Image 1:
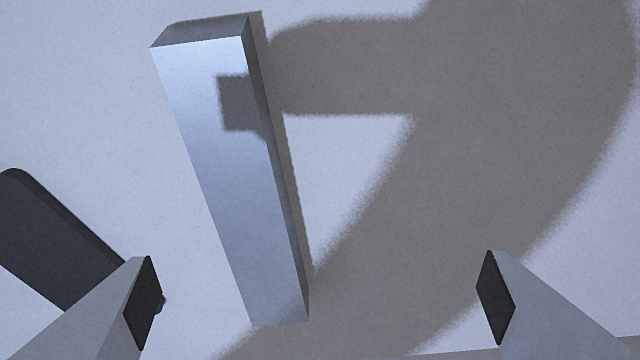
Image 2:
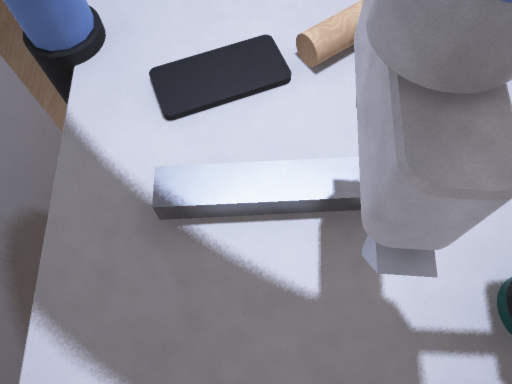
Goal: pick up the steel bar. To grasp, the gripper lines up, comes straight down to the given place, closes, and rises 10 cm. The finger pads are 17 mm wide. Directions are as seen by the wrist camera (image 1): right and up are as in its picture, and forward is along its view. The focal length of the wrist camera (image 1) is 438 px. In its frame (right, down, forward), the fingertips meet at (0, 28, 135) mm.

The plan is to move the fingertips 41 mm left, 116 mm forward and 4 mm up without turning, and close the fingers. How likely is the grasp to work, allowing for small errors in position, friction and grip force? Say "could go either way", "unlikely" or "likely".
unlikely

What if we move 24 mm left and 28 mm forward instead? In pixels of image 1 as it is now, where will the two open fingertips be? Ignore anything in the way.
(119, 258) and (388, 254)

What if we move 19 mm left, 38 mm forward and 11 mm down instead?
(143, 282) and (397, 278)

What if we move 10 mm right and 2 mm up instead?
(189, 268) and (513, 263)
